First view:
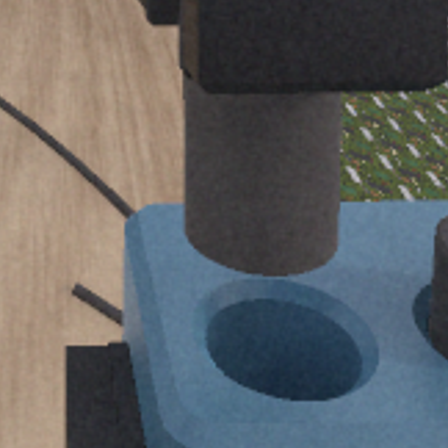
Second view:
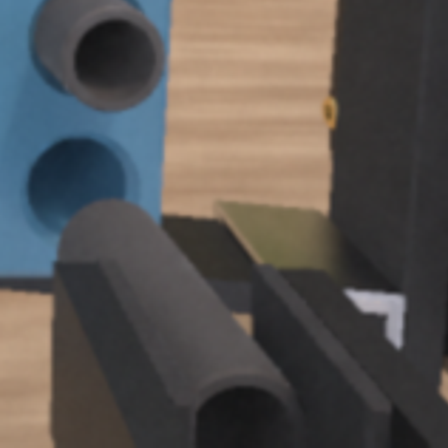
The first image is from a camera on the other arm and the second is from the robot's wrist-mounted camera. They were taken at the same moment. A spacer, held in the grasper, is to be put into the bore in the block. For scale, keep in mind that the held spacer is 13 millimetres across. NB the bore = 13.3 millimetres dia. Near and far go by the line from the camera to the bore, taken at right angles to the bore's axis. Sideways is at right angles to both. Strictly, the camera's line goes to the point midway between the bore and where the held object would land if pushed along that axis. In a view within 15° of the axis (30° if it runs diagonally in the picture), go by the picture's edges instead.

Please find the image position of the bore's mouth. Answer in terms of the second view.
(80, 192)
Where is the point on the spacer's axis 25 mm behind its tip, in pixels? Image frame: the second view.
(218, 408)
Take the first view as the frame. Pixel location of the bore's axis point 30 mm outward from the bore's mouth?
(296, 3)
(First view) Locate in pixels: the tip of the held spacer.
(259, 230)
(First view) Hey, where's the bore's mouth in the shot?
(282, 333)
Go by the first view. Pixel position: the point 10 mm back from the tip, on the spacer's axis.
(260, 120)
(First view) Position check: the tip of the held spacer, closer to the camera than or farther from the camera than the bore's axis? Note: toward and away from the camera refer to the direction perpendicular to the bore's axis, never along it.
Closer
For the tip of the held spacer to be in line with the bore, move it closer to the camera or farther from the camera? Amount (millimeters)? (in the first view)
Farther, 0.7 mm
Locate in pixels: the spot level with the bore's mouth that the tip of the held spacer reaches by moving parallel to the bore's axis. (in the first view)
(255, 334)
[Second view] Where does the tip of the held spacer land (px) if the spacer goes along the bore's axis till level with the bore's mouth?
(79, 210)
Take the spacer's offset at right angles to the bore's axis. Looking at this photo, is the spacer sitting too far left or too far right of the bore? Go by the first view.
It's sitting too far left.
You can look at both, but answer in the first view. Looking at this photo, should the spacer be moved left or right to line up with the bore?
It should be moved right.
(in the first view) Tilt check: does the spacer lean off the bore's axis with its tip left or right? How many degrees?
Right, 1°
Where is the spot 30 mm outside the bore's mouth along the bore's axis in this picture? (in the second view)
(196, 343)
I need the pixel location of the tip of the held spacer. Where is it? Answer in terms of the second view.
(110, 252)
